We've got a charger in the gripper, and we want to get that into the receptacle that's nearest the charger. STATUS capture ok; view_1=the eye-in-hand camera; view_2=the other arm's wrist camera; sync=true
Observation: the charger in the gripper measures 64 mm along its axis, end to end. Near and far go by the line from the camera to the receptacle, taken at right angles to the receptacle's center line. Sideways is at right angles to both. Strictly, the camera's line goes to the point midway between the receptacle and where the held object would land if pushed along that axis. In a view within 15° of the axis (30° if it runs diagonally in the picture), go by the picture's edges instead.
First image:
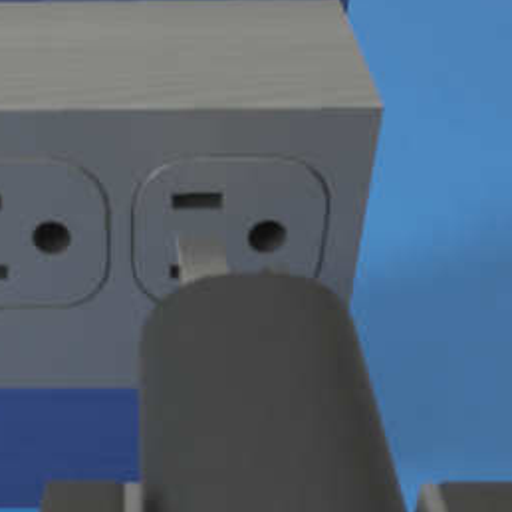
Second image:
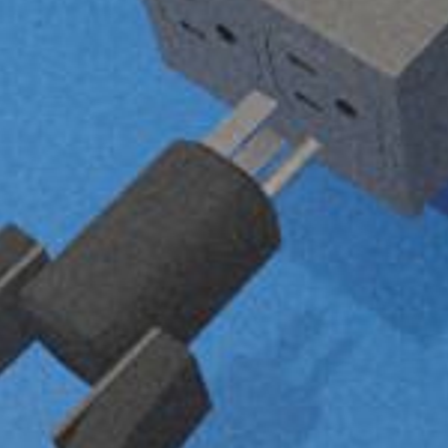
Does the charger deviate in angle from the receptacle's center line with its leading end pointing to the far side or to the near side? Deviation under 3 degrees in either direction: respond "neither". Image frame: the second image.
neither
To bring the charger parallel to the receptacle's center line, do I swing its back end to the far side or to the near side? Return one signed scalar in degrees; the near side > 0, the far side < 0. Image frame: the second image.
0
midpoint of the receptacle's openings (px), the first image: [228, 237]
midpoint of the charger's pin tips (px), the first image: [233, 275]
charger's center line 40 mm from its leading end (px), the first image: [259, 467]
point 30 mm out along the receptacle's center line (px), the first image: [245, 360]
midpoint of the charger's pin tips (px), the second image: [292, 128]
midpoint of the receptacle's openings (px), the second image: [324, 95]
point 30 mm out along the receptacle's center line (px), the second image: [228, 195]
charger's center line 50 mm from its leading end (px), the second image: [122, 302]
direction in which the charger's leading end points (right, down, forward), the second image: [0.61, -0.71, 0.35]
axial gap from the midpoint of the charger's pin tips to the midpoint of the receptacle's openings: 0.010 m
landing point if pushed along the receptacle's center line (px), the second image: [324, 95]
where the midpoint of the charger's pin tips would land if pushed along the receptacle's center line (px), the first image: [228, 237]
